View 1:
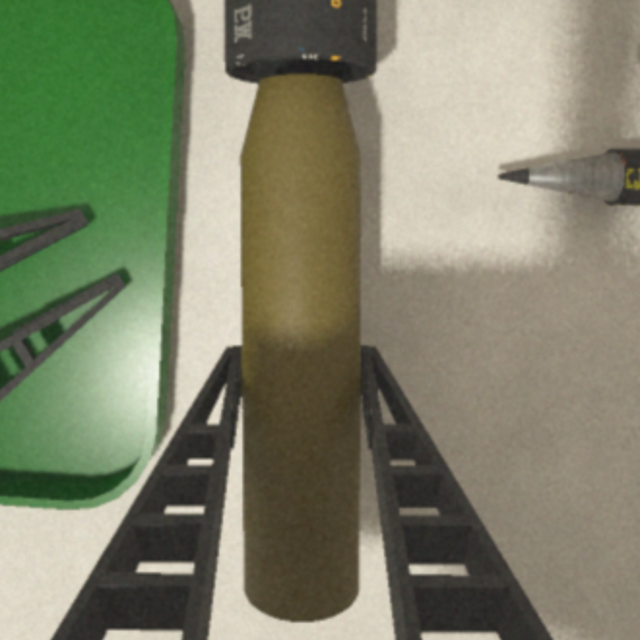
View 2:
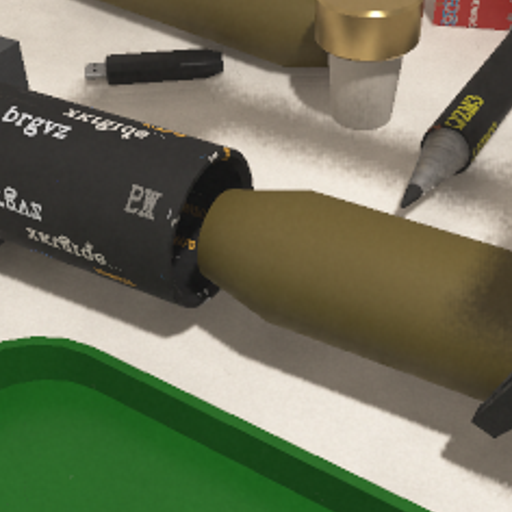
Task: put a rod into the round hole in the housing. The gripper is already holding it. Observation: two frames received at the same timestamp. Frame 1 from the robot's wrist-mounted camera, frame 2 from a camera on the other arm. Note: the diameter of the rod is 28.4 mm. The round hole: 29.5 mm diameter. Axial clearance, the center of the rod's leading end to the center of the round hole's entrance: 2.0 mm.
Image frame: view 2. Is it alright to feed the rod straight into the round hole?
Yes. It's lined up and straight, so push it straight in.
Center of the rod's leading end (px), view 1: (300, 82)
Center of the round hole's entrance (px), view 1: (300, 73)
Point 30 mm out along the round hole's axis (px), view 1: (300, 203)
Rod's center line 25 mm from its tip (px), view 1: (300, 190)
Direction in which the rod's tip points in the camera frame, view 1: [0.00, -1.00, -0.06]
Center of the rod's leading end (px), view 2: (221, 234)
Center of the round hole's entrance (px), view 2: (213, 230)
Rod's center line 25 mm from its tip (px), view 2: (326, 269)
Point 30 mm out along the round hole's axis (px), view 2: (339, 272)
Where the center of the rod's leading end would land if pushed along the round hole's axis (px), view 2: (213, 231)
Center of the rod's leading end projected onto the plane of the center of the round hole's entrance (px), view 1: (300, 73)

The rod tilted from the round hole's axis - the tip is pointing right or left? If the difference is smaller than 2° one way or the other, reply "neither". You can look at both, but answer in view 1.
neither
